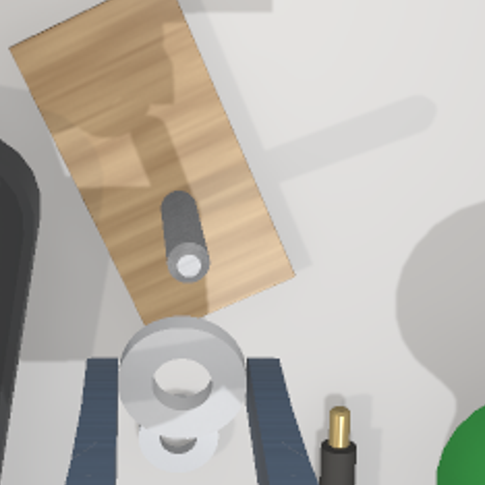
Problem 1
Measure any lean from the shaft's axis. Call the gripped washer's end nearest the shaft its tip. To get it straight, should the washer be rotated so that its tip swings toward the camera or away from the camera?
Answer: Away from the camera

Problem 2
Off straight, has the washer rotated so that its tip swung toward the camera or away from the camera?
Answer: Toward the camera

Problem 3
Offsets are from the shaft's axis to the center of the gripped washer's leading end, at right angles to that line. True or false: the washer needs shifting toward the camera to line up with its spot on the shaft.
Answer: True

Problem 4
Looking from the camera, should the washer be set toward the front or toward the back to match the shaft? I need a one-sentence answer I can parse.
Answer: It should be set toward the front.

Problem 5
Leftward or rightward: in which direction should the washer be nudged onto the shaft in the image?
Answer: Rightward

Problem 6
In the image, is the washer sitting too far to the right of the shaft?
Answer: No
